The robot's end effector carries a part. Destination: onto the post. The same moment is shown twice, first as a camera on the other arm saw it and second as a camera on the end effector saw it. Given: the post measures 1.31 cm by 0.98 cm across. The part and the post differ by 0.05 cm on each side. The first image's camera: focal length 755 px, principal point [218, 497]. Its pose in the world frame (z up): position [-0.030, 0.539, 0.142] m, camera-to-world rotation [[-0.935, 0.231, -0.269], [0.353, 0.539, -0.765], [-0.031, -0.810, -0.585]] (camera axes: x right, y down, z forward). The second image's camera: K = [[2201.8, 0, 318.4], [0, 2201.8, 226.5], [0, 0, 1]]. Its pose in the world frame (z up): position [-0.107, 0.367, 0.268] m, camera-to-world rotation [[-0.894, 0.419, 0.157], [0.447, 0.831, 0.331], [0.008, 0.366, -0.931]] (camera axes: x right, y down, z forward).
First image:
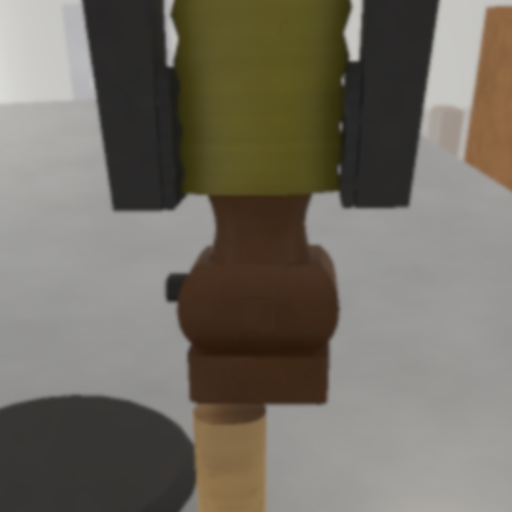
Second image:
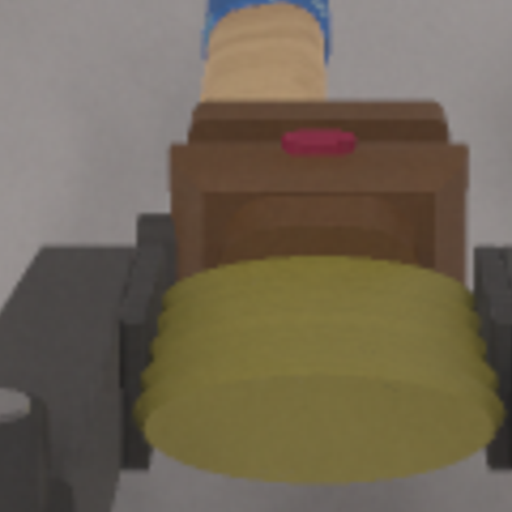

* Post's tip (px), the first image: [229, 410]
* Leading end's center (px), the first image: [260, 382]
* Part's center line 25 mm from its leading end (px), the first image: [260, 232]
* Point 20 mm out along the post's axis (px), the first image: [226, 301]
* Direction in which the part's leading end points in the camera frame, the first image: [0.03, 0.86, 0.50]
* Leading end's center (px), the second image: [318, 203]
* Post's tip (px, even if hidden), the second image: [259, 189]
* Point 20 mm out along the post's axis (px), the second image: [255, 272]
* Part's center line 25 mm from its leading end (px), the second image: [318, 285]
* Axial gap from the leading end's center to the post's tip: 5.2 mm
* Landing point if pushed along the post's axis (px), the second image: [318, 183]
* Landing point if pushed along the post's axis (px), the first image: [260, 409]
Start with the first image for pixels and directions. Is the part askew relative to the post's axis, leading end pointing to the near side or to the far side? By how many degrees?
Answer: 6° to the near side
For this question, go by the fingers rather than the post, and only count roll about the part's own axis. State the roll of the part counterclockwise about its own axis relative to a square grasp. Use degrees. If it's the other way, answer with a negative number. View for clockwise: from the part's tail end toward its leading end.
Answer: 0
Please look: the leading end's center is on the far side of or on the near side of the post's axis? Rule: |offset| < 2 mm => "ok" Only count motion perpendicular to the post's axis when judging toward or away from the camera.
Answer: ok
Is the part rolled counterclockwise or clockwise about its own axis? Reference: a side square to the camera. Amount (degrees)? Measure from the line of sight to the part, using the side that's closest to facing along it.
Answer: 3° clockwise
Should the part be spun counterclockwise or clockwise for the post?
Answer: Counterclockwise
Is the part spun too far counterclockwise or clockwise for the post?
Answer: Clockwise
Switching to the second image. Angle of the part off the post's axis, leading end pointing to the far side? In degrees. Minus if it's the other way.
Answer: 6
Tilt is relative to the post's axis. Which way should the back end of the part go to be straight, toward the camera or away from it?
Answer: Away from the camera, by 6°.
